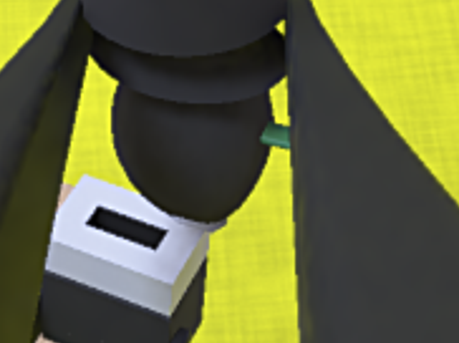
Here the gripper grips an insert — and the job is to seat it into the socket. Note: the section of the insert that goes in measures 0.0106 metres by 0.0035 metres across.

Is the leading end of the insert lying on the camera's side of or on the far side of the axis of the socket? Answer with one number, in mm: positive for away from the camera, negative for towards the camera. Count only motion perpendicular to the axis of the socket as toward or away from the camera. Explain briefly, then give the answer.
Tip at (197, 223), socket at (126, 227)
Gap along the axis ≈ 1.8 mm
Pushed straight in, it lands at (196, 232)
Its miss has a component of 1.0 px towards the camera
Scale that way ≈ 5.08 px/mm
Offset = 1.0 / 5.08 = 0.2 mm
Answer: -0.2
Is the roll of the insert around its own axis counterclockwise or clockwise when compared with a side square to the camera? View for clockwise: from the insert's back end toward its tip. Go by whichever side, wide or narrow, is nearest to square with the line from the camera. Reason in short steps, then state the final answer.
Across its tip, its midline runs from (179, 218) to (215, 228)
Square to the camera, that would run from (178, 224) to (216, 222)
So it's rolled about 25° clockwise
Answer: Clockwise
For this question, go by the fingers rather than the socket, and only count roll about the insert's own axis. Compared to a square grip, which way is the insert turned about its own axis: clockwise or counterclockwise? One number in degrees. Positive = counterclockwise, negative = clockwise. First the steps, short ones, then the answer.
Across its tip, its midline runs from (179, 218) to (215, 228)
Square in the fingers, that would run from (178, 223) to (216, 223)
So it's rolled about 21° clockwise
Answer: -21
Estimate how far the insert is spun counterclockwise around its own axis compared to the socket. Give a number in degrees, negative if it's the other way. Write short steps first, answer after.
Across its tip, its midline runs from (179, 218) to (215, 228)
Matched to the socket, that would run from (180, 218) to (215, 229)
So it's rolled about 1° counterclockwise
Answer: 1
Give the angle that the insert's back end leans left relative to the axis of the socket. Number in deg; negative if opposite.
5
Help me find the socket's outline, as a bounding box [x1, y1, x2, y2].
[86, 206, 166, 249]
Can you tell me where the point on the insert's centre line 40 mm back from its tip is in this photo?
(186, 7)
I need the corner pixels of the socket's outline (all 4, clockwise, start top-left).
(98, 206), (166, 231), (155, 249), (86, 224)
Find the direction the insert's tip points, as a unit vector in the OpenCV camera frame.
[0.02, 0.77, 0.63]
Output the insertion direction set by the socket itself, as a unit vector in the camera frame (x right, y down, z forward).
[-0.07, 0.78, 0.62]
